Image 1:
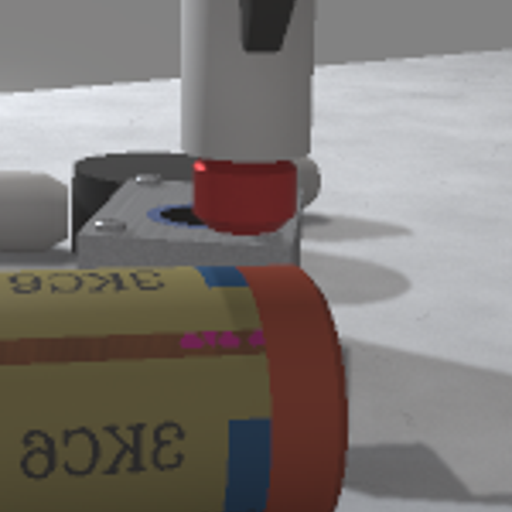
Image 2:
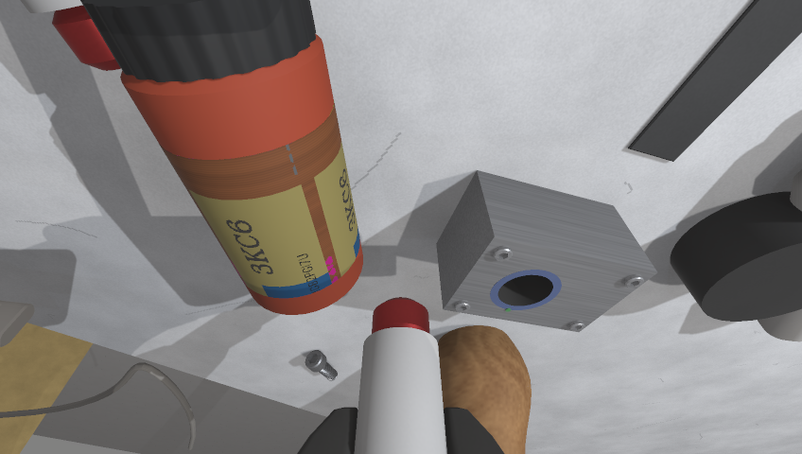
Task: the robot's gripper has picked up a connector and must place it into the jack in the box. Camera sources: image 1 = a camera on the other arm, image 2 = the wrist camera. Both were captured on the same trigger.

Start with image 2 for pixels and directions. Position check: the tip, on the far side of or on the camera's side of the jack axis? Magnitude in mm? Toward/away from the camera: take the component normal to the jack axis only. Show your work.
Image 2: tip at (400, 308), jack at (525, 291)
Image 1: tip at (244, 226), jack at (205, 216)
Let g be the gap along the axis, d the offset away from image 2's camera, and s the offset to the right in image 2
s ≈ -43.3 mm
In image 2 it looks -3.6 mm out along the axis: 0.84 g + 0.53 d + 0.1 s = -3.6
In image 1 it looks 7.1 mm across the axis (right is positive): 0.92 d - 0.39 s = 7.1
Solving: g = 7.6 mm, d = -10.6 mm
So: camera's side, 10.6 mm
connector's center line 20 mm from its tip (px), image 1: (246, 116)
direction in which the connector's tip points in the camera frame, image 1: [-0.04, 0.98, 0.22]
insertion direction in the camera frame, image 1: [-0.06, 0.98, 0.21]
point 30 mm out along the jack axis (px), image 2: (551, 375)
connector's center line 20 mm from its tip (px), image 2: (400, 365)
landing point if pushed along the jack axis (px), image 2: (400, 289)
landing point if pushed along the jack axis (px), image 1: (242, 269)
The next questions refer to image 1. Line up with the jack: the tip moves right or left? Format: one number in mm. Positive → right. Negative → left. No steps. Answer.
-7.7
